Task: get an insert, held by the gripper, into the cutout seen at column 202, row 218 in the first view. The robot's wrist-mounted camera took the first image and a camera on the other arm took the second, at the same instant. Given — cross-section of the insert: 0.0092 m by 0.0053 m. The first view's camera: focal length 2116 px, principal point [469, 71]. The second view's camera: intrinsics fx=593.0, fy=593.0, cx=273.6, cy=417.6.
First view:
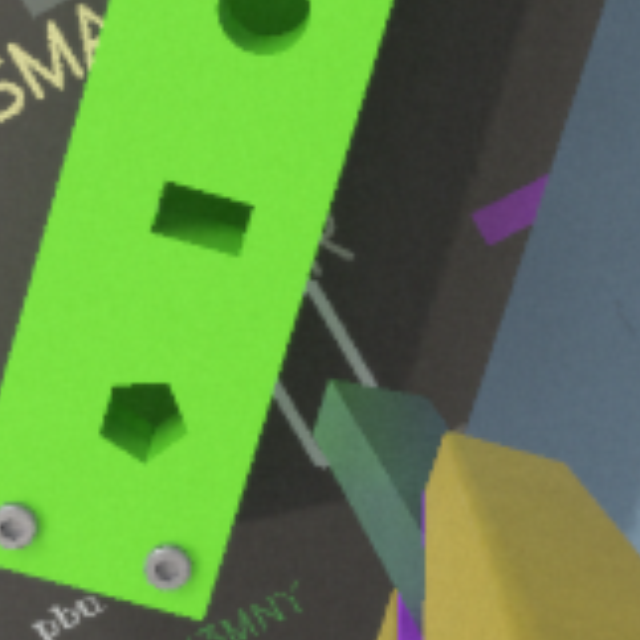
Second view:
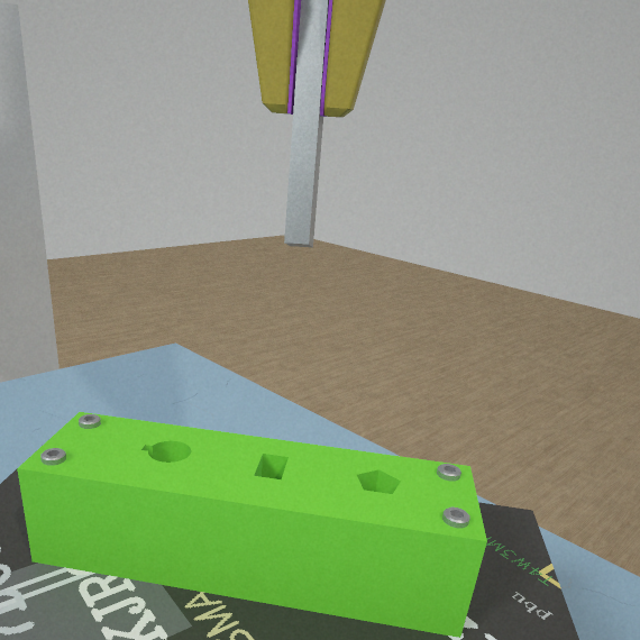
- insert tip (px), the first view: [370, 415]
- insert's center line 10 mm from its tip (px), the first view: [398, 461]
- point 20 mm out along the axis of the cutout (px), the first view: [184, 272]
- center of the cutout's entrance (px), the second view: [271, 466]
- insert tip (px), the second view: [299, 245]
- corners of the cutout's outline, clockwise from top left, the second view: [262, 453], [288, 457], [281, 479], [253, 475]
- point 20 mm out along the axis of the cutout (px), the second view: [277, 385]
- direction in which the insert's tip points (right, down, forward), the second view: [-0.07, 0.97, 0.22]
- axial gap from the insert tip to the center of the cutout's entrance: 45.7 mm
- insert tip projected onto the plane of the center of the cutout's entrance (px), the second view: [285, 427]
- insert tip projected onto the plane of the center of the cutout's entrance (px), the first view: [374, 267]

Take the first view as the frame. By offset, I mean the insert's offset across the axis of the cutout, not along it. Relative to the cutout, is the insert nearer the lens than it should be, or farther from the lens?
Farther

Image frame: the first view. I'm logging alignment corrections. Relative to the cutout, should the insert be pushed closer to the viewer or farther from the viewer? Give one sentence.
It should be pushed closer to the viewer.

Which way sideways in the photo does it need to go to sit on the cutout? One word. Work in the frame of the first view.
left

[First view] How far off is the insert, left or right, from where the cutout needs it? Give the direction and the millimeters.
19.3 mm right

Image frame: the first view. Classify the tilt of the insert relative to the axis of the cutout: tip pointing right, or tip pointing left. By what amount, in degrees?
14° left

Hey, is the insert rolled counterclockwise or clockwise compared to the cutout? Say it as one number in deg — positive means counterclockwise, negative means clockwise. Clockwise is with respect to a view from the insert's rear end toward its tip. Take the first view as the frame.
0
